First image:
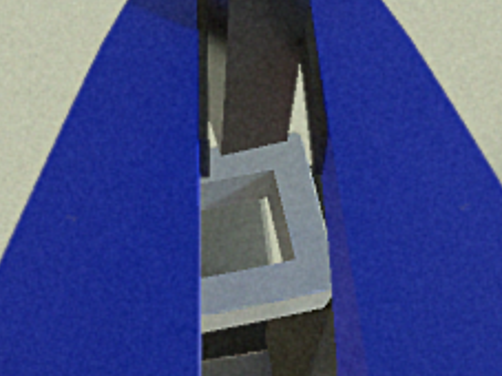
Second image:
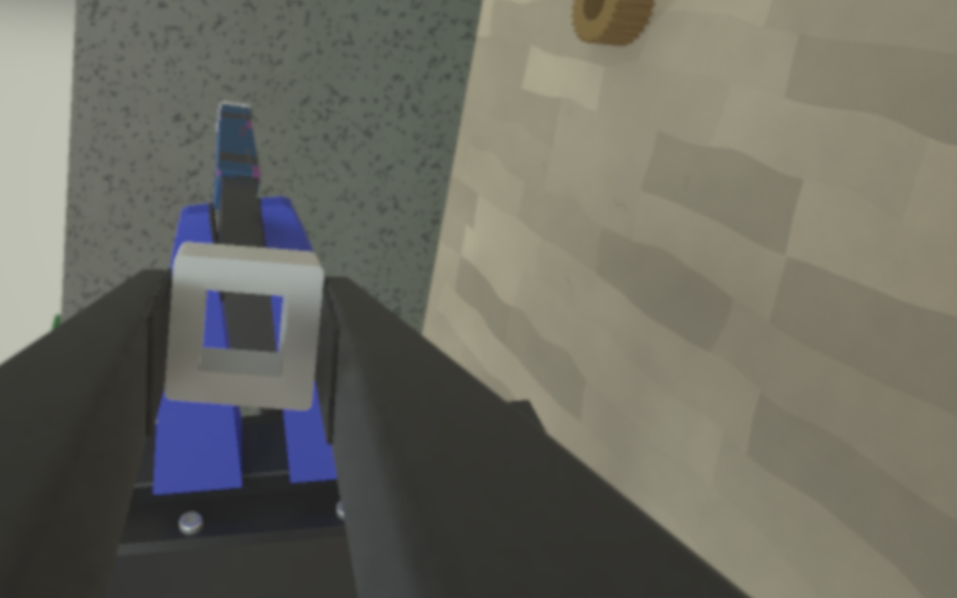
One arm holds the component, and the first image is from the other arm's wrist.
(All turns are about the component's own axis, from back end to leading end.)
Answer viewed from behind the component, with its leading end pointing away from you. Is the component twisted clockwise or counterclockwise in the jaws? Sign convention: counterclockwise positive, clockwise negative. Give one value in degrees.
-2
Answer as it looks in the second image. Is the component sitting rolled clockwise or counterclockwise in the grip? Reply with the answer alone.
clockwise
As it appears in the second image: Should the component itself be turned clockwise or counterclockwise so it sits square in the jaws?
counterclockwise
